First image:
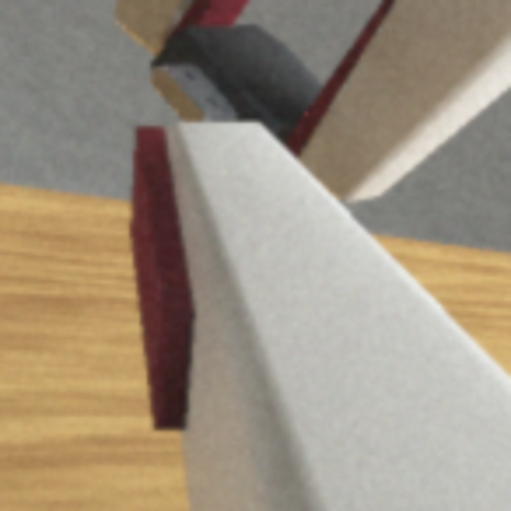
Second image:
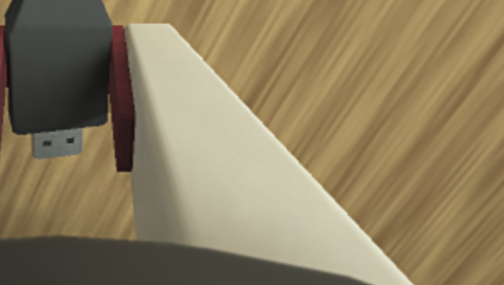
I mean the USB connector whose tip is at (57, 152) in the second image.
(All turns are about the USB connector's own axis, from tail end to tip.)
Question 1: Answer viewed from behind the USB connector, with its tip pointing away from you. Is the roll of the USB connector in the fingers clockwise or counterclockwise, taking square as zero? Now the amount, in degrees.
10° counterclockwise

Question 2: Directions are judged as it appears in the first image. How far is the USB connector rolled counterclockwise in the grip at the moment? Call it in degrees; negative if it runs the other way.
-10

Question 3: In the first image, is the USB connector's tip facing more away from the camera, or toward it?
toward

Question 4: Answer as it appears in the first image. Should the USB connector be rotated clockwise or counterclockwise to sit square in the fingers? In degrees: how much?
10° counterclockwise

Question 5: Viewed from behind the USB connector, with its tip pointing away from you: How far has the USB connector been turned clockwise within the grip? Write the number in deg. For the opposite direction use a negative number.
-10
